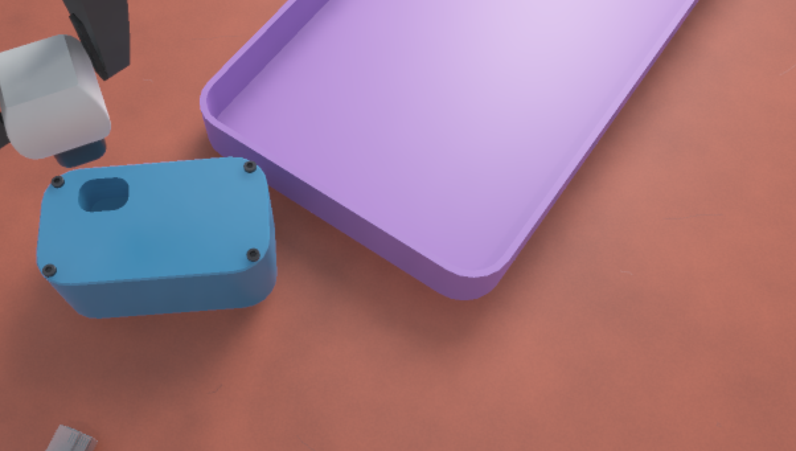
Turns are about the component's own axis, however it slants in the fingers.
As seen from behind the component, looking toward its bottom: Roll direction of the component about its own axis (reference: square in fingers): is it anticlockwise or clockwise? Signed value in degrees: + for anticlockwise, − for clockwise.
-19

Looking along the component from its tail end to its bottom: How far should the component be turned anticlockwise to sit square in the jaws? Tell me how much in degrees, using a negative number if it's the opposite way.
+19
